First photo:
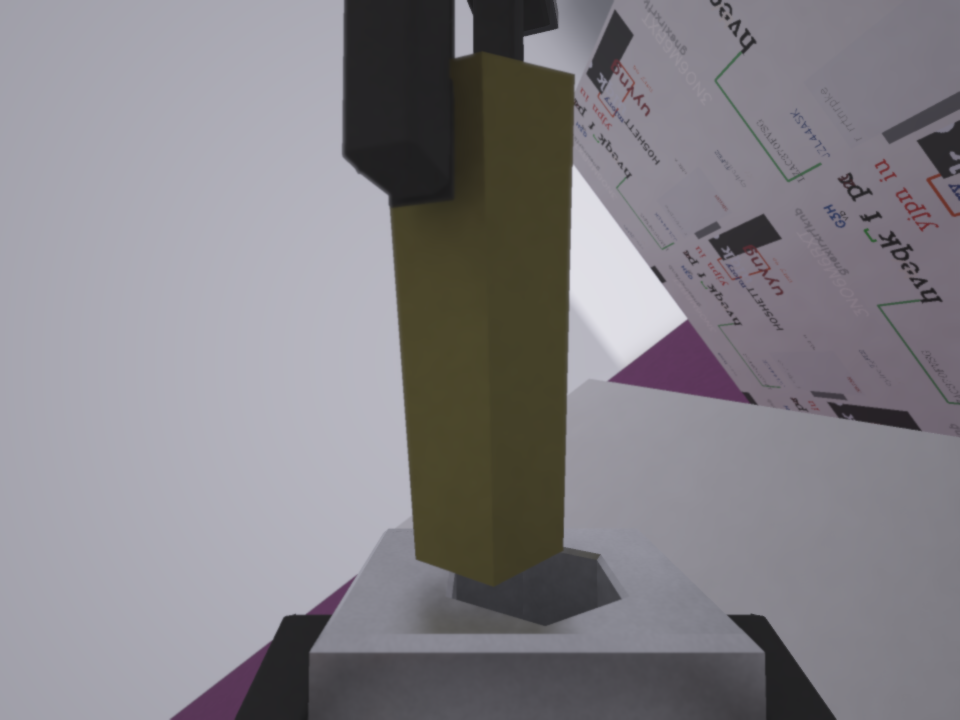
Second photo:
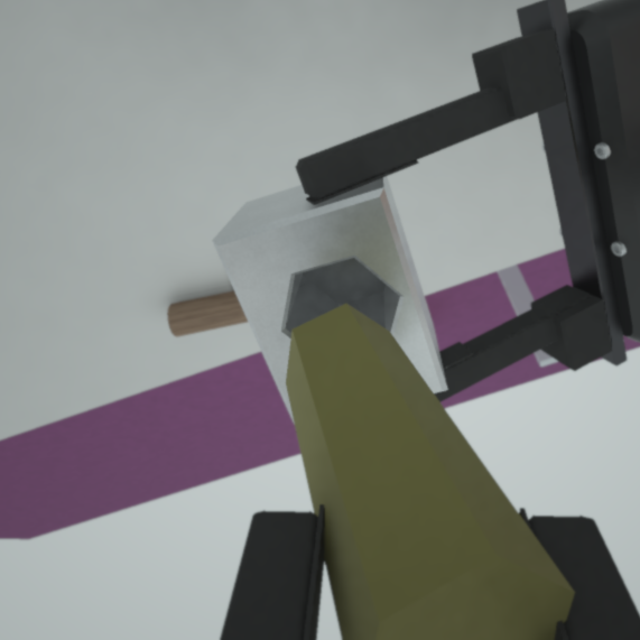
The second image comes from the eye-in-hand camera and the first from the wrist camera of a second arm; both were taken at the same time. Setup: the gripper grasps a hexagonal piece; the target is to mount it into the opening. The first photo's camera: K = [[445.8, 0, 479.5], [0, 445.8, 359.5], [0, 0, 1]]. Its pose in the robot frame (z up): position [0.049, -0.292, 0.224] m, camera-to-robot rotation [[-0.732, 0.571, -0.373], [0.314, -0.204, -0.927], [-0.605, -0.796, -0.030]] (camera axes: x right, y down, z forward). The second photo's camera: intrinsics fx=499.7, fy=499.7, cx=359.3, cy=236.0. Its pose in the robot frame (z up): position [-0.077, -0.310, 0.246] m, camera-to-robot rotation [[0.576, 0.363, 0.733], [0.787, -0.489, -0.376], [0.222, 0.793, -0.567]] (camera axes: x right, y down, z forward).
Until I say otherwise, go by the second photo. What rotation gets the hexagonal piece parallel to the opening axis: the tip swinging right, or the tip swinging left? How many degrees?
16 degrees right
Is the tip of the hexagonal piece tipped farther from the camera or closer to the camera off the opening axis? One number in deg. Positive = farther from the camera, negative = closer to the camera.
6
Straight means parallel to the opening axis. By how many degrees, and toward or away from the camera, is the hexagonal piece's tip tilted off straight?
6 degrees, away from the camera.
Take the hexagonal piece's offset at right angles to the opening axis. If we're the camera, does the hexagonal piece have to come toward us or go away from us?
toward us
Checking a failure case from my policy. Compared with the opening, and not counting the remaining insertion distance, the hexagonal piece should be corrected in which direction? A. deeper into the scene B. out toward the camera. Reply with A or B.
B
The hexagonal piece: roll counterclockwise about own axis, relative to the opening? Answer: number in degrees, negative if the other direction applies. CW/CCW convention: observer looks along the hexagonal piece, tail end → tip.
3
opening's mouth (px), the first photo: (531, 573)
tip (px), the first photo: (487, 528)
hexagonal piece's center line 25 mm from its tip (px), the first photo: (484, 414)
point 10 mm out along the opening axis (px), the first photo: (531, 521)
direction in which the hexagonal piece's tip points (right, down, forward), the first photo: [0.03, 0.97, 0.25]
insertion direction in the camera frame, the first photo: [0.00, 1.00, -0.04]
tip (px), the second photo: (338, 356)
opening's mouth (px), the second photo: (341, 314)
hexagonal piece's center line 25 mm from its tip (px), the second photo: (361, 409)
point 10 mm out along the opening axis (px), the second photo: (339, 332)
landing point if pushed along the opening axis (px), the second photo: (340, 342)
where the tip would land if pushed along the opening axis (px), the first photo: (487, 565)
